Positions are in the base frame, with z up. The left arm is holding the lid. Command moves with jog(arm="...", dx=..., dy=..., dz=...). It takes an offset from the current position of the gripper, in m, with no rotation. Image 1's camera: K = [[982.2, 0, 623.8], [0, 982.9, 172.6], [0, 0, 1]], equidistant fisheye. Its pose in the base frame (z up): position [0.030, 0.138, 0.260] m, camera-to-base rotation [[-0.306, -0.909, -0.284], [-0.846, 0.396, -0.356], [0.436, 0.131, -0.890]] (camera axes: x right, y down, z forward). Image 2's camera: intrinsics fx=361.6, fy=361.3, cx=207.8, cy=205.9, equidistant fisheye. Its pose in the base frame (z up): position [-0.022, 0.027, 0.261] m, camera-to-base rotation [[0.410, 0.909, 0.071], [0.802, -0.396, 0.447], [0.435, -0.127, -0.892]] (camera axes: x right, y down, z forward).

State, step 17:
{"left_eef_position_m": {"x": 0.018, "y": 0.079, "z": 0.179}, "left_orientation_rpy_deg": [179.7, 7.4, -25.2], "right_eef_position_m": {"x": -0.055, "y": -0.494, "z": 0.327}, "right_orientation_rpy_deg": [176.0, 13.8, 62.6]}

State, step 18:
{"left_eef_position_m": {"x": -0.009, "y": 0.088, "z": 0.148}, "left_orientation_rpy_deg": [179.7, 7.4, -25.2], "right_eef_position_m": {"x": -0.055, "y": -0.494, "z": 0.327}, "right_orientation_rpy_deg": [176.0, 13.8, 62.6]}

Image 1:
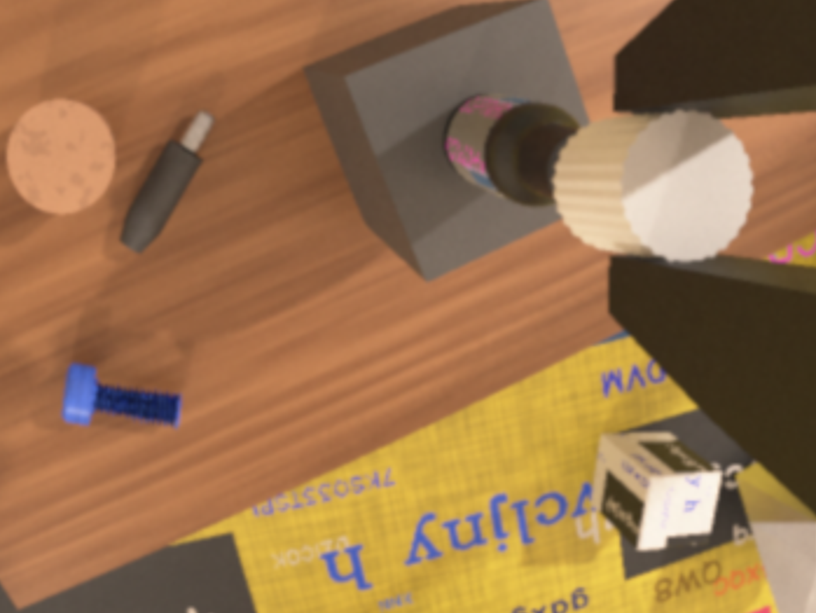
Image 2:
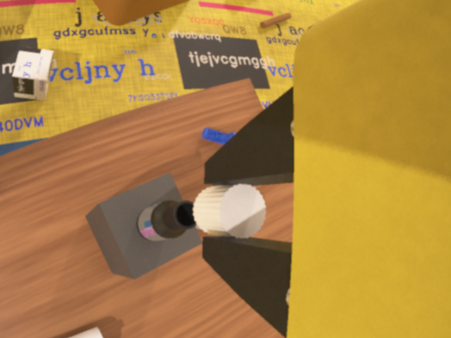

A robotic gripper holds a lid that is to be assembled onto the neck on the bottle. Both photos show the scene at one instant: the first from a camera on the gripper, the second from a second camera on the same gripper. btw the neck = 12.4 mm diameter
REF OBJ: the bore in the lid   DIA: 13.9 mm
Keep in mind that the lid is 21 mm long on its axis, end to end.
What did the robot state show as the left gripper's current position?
{"x": -0.009, "y": 0.088, "z": 0.148}
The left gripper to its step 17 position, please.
jog(arm="left", dx=0.027, dy=-0.009, dz=0.031)
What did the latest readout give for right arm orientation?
[176.0, 13.8, 62.6]
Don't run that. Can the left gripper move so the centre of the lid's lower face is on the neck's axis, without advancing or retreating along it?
jog(arm="left", dx=-0.002, dy=-0.003, dz=0.000)
